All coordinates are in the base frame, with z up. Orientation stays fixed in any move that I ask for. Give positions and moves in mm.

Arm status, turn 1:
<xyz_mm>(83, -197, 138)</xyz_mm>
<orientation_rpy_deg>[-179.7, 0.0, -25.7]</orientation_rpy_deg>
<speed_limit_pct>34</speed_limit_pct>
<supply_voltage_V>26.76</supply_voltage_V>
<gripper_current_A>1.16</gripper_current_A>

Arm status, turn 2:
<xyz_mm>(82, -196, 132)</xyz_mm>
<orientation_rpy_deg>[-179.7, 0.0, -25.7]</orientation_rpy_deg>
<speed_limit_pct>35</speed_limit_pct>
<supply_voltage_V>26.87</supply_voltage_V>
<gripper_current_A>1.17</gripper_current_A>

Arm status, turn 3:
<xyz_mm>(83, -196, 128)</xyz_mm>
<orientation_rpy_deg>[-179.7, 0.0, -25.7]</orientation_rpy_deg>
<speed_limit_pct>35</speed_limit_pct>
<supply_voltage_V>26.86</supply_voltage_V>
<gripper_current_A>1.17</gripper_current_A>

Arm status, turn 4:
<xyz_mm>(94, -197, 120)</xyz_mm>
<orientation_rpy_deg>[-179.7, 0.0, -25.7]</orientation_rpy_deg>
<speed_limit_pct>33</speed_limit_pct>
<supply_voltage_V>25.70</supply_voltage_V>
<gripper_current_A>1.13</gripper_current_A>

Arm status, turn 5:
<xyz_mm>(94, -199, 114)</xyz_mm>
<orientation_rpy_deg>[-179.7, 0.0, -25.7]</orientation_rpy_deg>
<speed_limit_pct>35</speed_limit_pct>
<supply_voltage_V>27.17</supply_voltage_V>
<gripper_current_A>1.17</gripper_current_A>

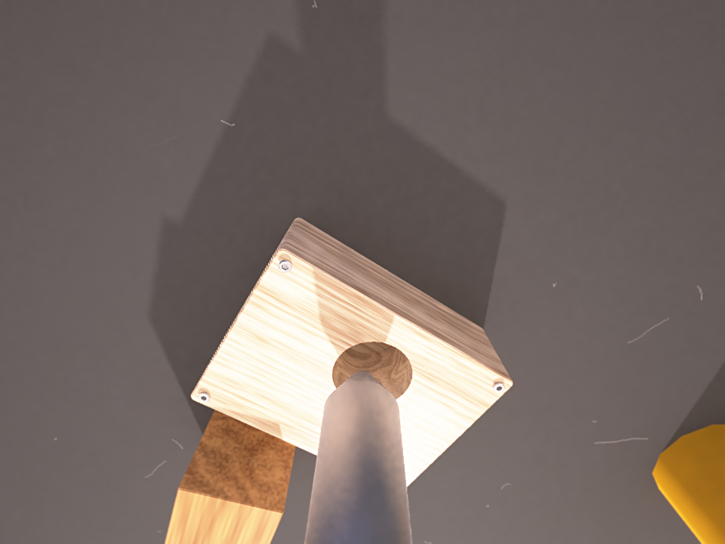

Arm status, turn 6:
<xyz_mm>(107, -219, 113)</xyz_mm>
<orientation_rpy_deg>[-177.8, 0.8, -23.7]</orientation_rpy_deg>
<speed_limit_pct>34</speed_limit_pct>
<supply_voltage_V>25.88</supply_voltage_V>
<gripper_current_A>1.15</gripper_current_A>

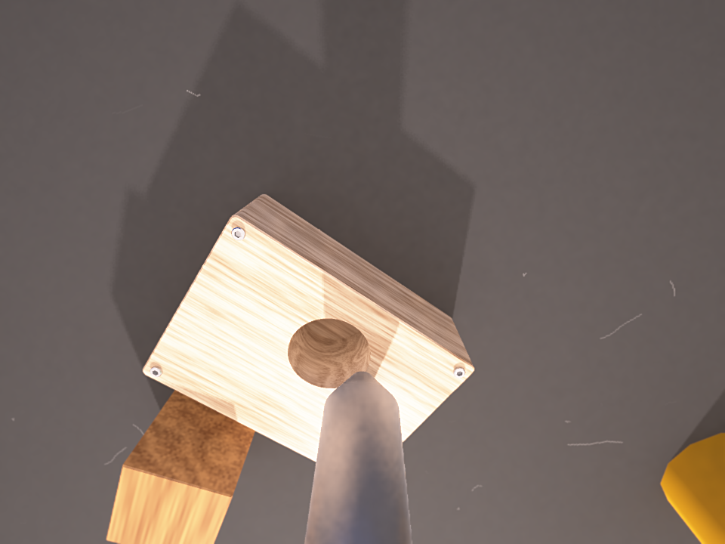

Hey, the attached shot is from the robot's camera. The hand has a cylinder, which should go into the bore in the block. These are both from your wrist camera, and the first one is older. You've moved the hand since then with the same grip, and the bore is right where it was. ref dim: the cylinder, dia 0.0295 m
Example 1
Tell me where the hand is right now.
(107, -219, 113)
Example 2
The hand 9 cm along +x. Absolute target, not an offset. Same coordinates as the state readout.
(197, -219, 113)
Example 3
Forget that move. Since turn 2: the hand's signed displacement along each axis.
(25, -23, -19)
